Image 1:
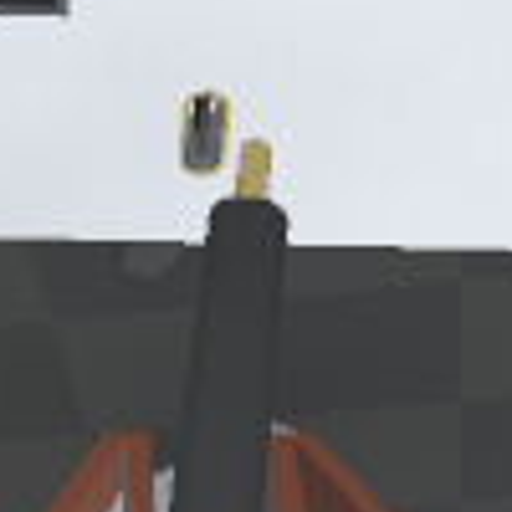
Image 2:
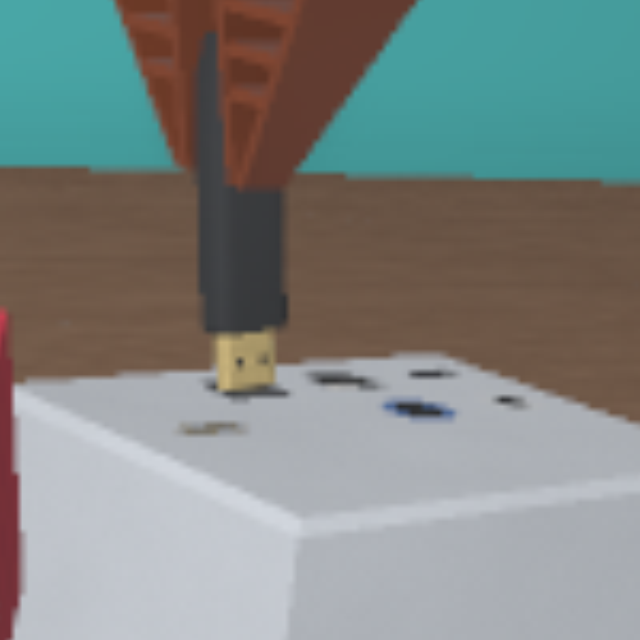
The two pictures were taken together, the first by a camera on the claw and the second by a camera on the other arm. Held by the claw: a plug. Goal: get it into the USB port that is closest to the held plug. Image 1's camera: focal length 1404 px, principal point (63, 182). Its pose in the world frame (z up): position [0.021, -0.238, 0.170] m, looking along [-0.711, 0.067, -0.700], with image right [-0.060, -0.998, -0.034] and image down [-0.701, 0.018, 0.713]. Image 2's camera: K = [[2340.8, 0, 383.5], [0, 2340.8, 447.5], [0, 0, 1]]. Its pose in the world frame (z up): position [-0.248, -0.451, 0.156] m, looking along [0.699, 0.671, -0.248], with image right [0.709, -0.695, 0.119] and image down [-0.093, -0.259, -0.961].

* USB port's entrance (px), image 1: (204, 134)
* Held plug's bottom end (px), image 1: (252, 172)
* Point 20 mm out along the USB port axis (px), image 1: (214, 322)
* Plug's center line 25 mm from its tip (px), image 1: (222, 444)
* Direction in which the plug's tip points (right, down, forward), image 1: [0.17, -0.74, 0.65]
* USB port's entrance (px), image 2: (211, 428)
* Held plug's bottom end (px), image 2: (245, 386)
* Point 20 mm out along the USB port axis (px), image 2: (228, 270)
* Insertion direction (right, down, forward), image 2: [-0.12, 0.96, 0.25]
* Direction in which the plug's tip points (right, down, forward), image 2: [0.01, 0.98, 0.19]
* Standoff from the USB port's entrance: 6.2 mm
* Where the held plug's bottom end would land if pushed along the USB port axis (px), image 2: (240, 435)
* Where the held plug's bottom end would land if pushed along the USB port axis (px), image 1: (248, 119)
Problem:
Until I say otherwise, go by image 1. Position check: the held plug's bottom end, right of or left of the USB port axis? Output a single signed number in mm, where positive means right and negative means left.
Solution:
3.7
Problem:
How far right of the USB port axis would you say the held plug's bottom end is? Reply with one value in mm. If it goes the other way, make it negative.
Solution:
3.7
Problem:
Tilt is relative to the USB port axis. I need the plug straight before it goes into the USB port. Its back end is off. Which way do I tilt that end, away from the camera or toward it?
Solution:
Toward the camera.
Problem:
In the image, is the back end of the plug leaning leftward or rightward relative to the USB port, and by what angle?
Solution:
Leftward, 8.2°
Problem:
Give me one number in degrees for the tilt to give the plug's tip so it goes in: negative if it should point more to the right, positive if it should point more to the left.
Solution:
+8.2°
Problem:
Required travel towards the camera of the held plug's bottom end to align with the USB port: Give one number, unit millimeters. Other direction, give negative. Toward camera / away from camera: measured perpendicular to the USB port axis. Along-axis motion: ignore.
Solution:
-1.4
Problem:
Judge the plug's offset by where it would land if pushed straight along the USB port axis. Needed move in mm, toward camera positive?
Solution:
-1.4 mm
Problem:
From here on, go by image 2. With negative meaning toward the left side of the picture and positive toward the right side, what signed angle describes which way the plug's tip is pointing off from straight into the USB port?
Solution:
+7.5°
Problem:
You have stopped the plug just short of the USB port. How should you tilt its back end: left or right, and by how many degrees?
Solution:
Right, 7.5°
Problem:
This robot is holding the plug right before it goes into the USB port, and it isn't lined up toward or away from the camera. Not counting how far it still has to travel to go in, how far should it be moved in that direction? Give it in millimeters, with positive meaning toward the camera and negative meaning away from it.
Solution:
-1.6 mm
